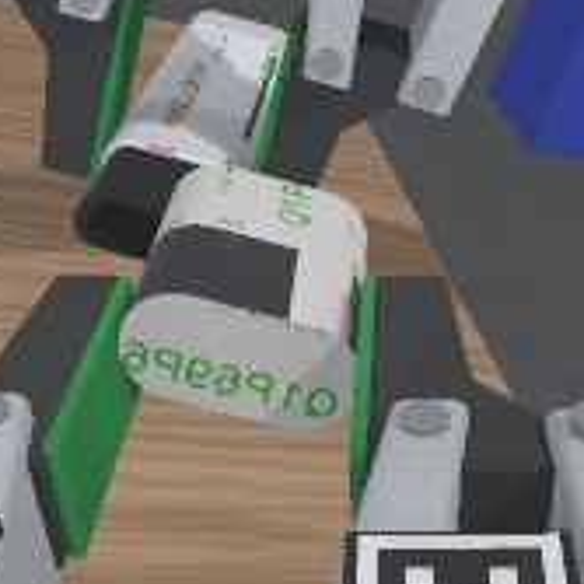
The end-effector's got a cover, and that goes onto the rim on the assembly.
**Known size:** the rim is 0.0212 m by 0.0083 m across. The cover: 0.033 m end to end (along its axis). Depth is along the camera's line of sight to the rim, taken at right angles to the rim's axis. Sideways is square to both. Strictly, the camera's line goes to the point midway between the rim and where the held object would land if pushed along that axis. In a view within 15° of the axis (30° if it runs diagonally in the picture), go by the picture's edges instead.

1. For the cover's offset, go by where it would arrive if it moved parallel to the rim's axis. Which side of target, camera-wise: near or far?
Near.

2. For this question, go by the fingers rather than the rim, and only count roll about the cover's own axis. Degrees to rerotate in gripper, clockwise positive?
-18°

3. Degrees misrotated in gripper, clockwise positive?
+18°

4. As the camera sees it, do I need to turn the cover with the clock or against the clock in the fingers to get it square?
against

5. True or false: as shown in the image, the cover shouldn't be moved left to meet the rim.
False
